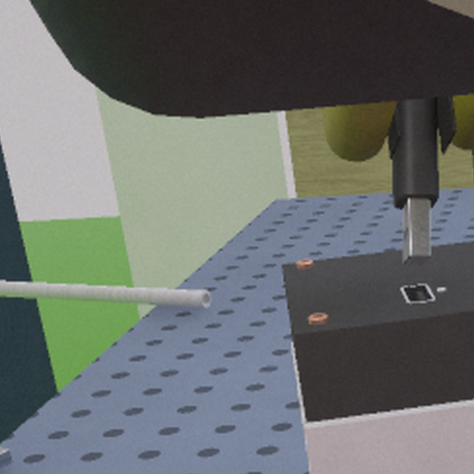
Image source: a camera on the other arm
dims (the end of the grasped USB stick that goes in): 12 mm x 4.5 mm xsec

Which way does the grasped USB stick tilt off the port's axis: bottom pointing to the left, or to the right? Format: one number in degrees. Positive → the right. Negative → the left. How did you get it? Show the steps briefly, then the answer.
Bottom at [416, 260]
30 mm back along its center line: [414, 118]
If it were straight, that would be at [402, 115]
The difference has a component of 11.7 px to the right
At about 4.87 px/mm, that's 11.7 / 4.87 = 2.4 mm
Its upper end leans asin(2.4 / 30) = 5° that way, so its bottom points to the left
=> -5

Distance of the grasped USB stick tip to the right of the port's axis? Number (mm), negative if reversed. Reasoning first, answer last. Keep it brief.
Bottom at [416, 260], port at [417, 293]
Gap along the axis ≈ 9.0 mm
Pushed straight in, it lands at [420, 301]
Its miss has a component of 2.3 px to the right
Scale that way ≈ 4.63 px/mm
Offset = 2.3 / 4.63 = 0.5 mm
=> 0.5

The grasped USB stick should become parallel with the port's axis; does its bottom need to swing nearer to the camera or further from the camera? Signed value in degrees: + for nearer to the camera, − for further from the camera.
-23

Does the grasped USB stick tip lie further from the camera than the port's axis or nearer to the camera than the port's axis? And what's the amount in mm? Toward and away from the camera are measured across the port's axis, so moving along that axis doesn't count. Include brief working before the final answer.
Bottom at [416, 260], port at [417, 293]
Gap along the axis ≈ 9.0 mm
Pushed straight in, it lands at [420, 301]
Its miss has a component of 8.3 px nearer to the camera
Scale that way ≈ 1.29 px/mm
Offset = 8.3 / 1.29 = 6.4 mm
=> 6.4 mm nearer

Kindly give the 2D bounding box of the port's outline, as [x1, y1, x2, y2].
[402, 285, 433, 303]

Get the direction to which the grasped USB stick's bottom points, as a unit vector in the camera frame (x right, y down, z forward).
[0.02, 1.00, 0.01]

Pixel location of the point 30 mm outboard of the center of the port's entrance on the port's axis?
[404, 155]

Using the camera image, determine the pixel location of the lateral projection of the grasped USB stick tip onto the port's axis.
[413, 253]
